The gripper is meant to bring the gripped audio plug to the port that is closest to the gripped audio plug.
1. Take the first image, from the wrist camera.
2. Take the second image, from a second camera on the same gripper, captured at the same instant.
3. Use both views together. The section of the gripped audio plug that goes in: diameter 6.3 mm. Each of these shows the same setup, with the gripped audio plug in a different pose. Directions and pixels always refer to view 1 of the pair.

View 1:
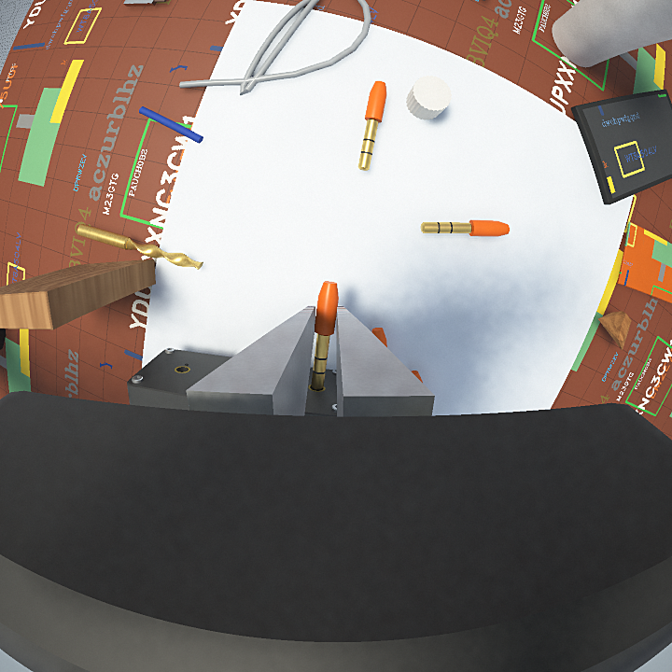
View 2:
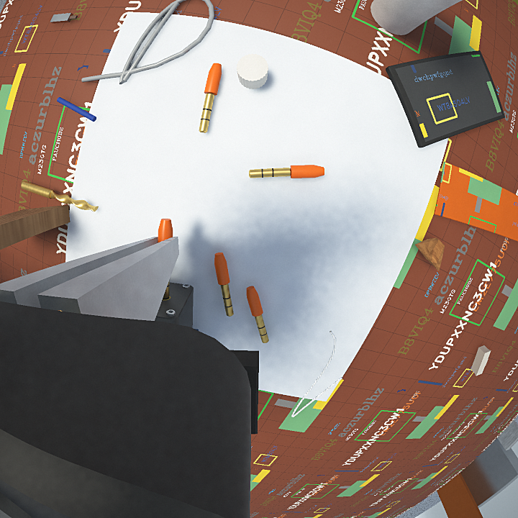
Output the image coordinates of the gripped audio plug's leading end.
[317, 387]
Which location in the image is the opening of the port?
[316, 387]
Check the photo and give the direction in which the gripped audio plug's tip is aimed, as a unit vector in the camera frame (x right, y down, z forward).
[-0.13, 0.94, 0.32]

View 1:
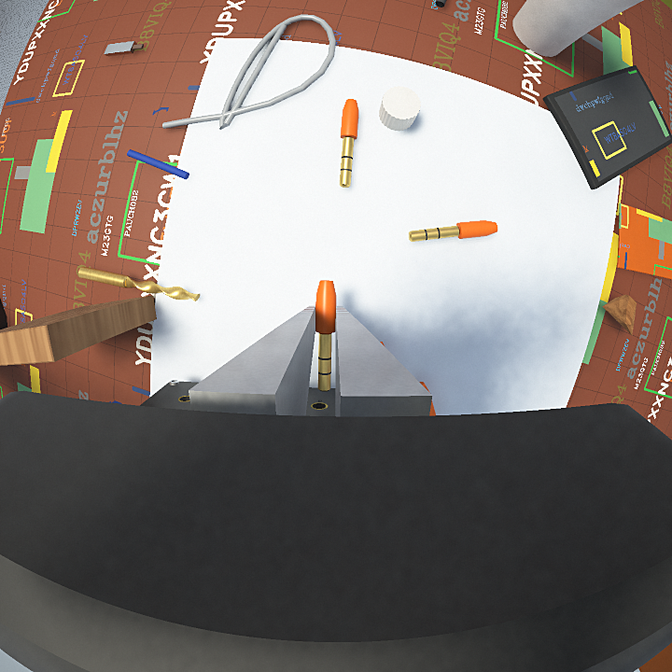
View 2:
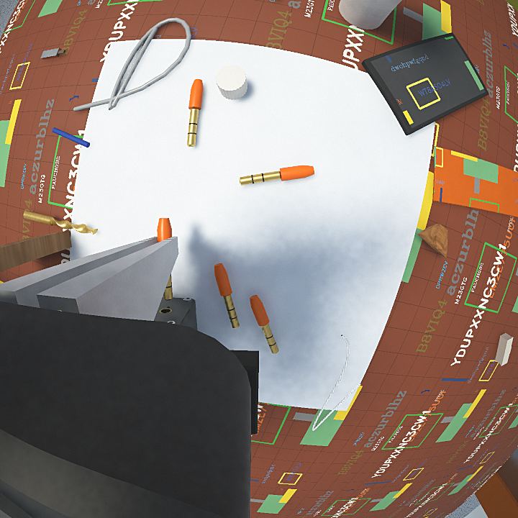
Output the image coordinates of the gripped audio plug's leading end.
[324, 390]
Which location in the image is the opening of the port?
[319, 406]
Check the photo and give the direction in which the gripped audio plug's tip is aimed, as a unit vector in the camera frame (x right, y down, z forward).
[-0.03, 0.97, 0.23]
